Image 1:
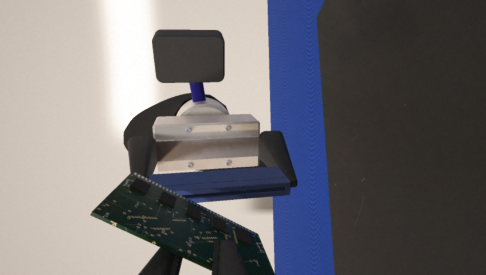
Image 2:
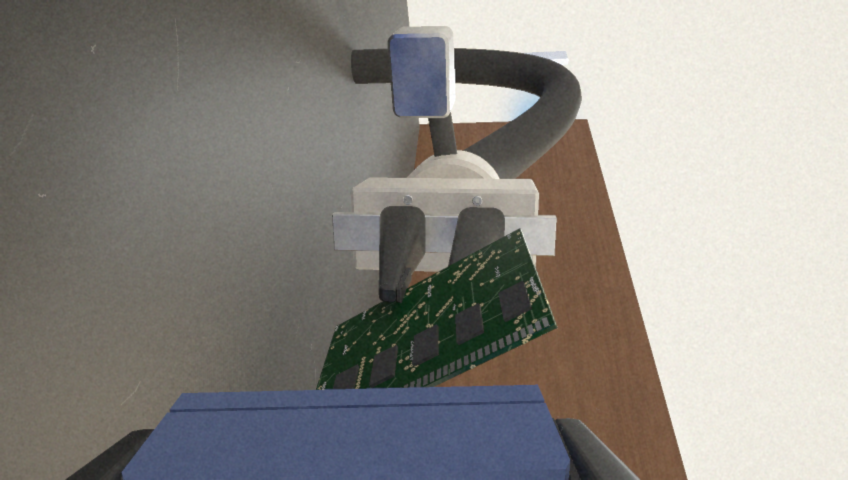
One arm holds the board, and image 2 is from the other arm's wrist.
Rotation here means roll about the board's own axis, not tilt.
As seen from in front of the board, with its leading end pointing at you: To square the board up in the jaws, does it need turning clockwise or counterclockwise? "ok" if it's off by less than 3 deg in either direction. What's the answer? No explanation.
clockwise
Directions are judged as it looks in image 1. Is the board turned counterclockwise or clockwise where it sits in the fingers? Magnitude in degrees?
clockwise, 30 deg
